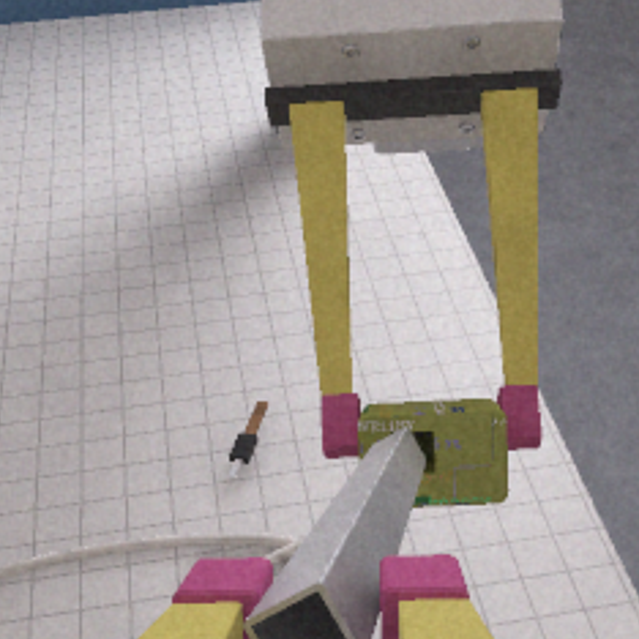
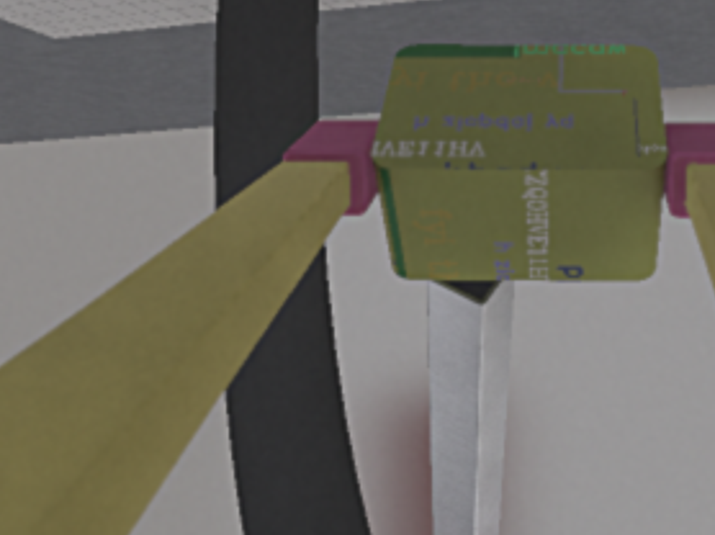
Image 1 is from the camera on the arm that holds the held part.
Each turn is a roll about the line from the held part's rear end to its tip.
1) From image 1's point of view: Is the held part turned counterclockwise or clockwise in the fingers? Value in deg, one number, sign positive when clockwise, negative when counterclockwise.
-29
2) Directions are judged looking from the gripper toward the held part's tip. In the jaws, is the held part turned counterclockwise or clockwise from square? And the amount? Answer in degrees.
Counterclockwise, 29°
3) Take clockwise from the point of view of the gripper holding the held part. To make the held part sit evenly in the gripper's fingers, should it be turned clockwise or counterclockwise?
Clockwise
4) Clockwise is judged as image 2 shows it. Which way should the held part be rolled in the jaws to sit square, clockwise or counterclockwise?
Counterclockwise
